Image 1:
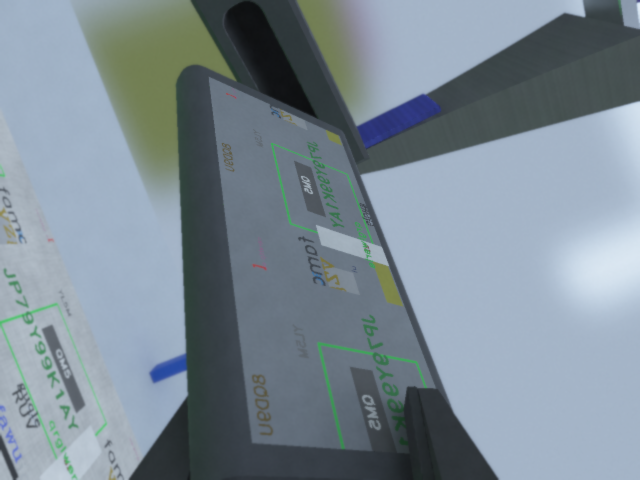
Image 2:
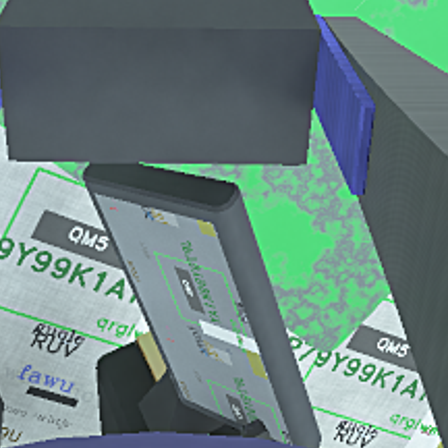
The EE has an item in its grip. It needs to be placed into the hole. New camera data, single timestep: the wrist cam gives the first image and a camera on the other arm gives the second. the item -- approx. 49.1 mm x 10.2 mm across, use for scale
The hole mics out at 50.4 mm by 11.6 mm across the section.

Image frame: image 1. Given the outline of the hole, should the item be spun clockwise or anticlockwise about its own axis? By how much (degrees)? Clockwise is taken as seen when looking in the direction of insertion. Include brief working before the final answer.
Across its tip, its midline runs from (182, 76) to (336, 144)
Matched to the hole, that would run from (218, 39) to (303, 171)
So it's rolled about 32° anticlockwise
Answer: 32° clockwise
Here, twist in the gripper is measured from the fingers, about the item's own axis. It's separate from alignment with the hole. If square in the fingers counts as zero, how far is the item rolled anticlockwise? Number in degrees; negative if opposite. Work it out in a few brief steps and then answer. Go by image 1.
Across its tip, its midline runs from (182, 76) to (336, 144)
Square in the fingers, that would run from (176, 122) to (352, 104)
So it's rolled about 33° clockwise
Answer: -33
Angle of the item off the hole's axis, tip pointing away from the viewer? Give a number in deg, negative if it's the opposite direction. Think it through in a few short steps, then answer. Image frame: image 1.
If it were straight, the item would be seen about 18° from end-on
It's seen about 34° from end-on
Its rear end leans 34 - 18 = 16° away from the viewer, so its tip points toward the viewer
Answer: -16
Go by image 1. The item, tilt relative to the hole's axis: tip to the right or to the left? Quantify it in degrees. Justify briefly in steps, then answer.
Tip at (266, 113)
50 mm back along its center line: (299, 250)
If it were straight, that would be at (265, 197)
The difference has a component of 32.8 px to the right
At about 5.15 px/mm, that's 32.8 / 5.15 = 6.4 mm
Its rear end leans asin(6.4 / 50) = 7° that way, so its tip points to the left
Answer: 7° left
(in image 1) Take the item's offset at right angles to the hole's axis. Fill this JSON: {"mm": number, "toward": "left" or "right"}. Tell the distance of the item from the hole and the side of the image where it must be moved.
{"mm": 3.9, "toward": "right"}
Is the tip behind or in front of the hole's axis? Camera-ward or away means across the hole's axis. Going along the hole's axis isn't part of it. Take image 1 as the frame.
behind
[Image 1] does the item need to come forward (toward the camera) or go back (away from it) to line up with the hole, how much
forward, 1.6 mm
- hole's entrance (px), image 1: (279, 87)
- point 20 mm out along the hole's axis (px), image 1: (281, 107)
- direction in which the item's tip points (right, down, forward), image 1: [-0.20, -0.72, 0.67]
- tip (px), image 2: (154, 179)
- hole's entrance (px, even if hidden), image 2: (154, 128)
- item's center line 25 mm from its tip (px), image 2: (181, 248)
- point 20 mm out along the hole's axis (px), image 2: (155, 193)
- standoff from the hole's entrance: 19.1 mm
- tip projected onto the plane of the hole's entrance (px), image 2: (154, 118)
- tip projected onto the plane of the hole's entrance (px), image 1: (266, 93)
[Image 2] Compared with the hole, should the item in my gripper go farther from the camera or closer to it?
It should go closer to the camera.
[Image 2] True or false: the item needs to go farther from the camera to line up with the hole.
False
